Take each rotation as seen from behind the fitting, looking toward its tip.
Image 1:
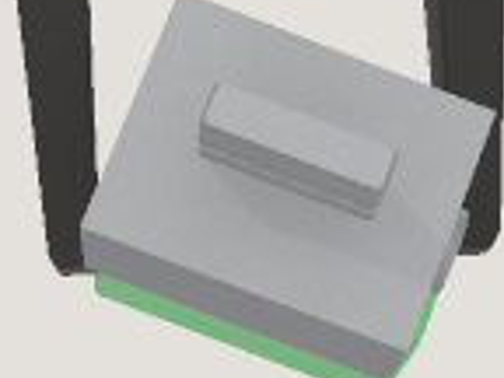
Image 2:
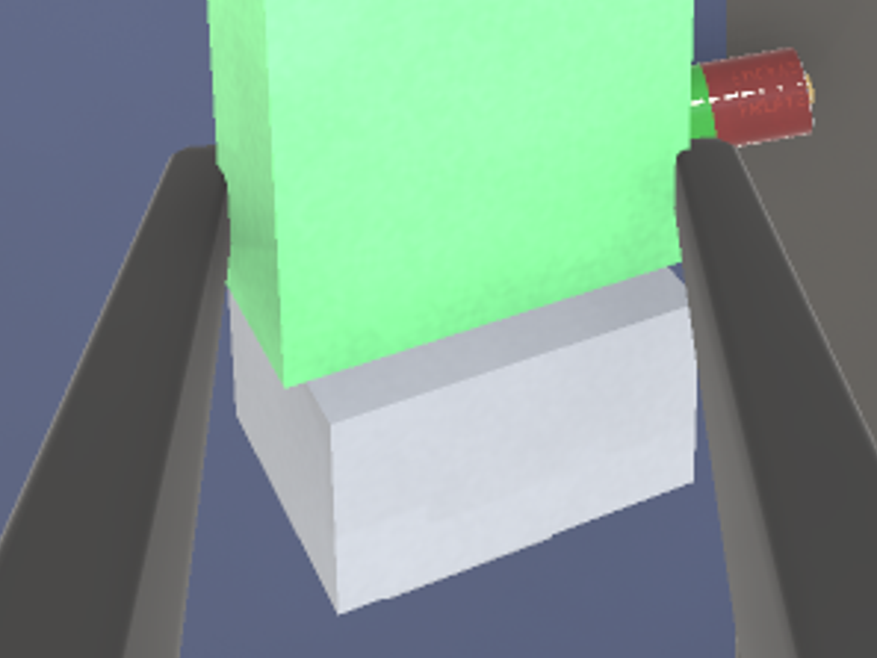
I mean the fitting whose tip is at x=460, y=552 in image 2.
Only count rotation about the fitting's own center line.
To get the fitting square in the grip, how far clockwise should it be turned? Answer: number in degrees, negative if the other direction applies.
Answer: +24
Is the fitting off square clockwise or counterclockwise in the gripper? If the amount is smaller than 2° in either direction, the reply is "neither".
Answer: counterclockwise
